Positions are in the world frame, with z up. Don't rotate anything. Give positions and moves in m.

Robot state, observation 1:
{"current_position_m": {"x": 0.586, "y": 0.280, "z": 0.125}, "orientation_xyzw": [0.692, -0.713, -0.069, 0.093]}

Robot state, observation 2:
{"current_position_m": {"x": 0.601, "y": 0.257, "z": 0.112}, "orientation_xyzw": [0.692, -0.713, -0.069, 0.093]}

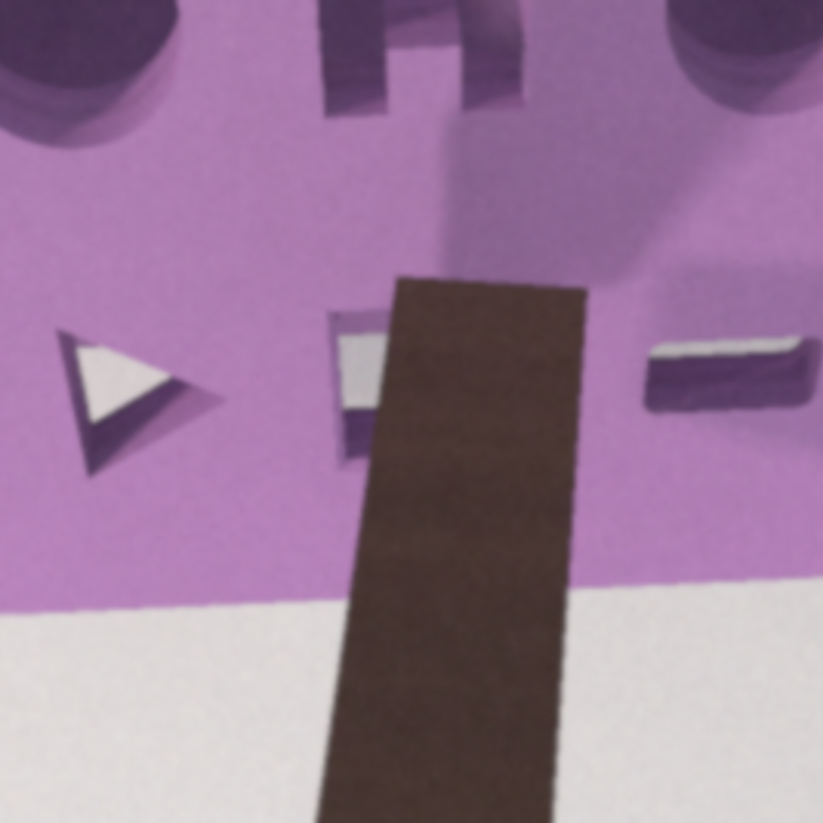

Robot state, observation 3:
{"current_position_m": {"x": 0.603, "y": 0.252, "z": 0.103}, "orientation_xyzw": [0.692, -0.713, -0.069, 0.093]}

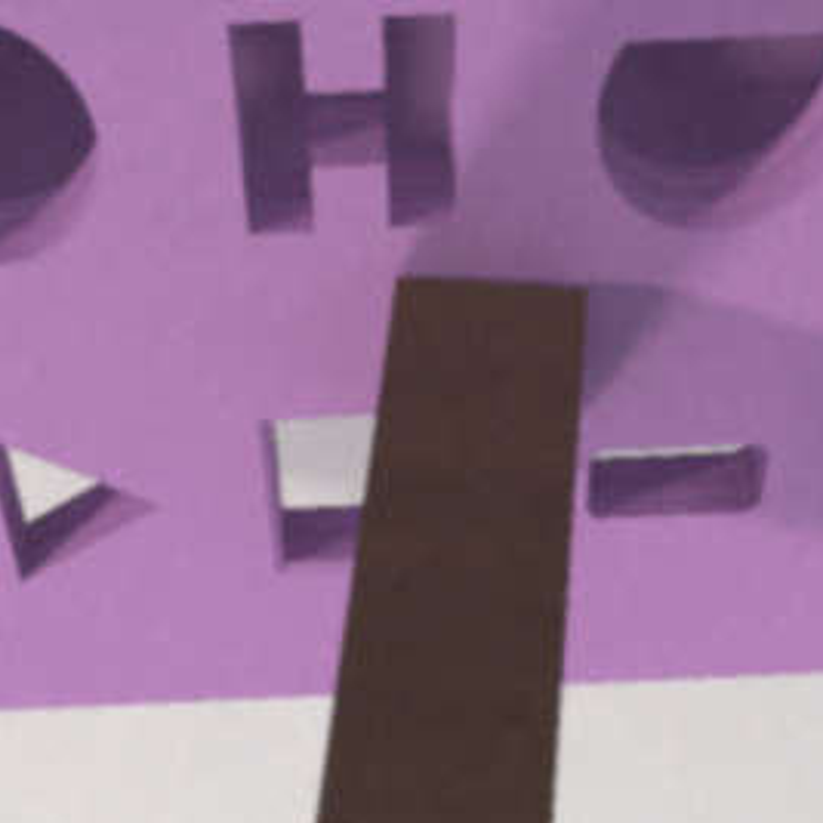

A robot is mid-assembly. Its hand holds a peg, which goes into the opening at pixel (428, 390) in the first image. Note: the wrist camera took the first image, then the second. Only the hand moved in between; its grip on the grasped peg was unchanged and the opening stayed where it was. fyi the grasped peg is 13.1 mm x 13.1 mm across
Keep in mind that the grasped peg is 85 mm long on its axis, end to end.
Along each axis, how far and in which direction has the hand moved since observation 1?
{"x": 0.017, "y": -0.028, "z": -0.022}

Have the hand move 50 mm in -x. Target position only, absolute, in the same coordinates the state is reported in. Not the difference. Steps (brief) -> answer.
Now at {"x": 0.603, "y": 0.252, "z": 0.103}
Move by {"x": -0.050, "y": 0.000, "z": 0.000}
x: 0.603 - 0.050 = 0.553
y: 0.252 + 0.000 = 0.252
z: 0.103 + 0.000 = 0.103
Final answer: {"x": 0.553, "y": 0.252, "z": 0.103}
